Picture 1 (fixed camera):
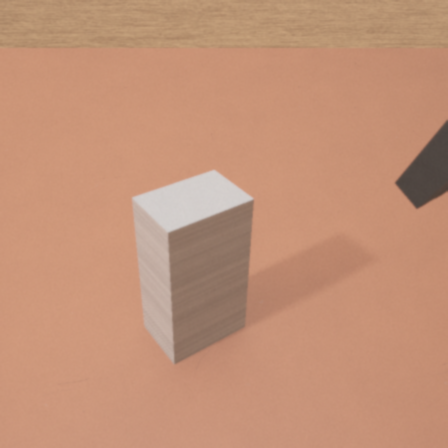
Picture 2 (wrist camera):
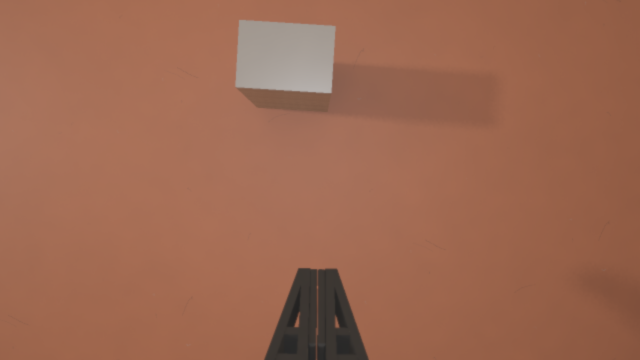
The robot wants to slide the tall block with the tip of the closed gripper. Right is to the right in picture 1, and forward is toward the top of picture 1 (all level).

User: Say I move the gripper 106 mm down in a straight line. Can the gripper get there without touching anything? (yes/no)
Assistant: no
